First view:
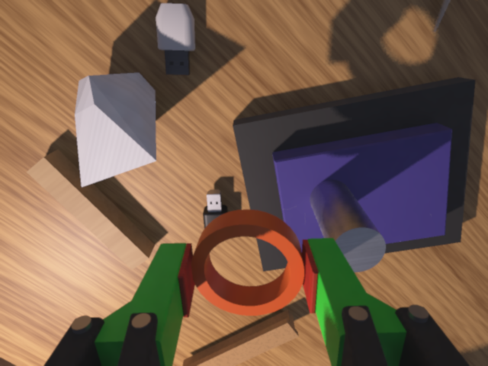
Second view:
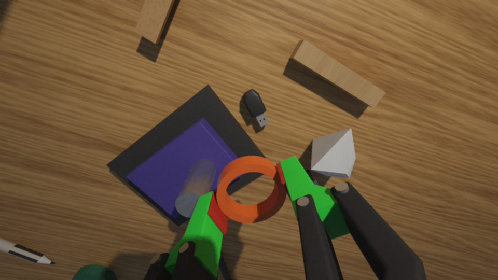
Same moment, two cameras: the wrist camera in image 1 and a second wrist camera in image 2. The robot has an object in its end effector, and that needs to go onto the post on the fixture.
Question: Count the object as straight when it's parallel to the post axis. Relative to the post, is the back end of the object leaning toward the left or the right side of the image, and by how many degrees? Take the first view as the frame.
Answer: Toward the left side, 4 degrees
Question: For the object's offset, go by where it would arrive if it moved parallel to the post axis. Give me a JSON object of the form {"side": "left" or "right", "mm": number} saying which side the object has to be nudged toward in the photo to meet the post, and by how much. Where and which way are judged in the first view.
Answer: {"side": "right", "mm": 41.3}
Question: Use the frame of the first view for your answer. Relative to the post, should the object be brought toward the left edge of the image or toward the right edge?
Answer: It should be brought toward the right edge.
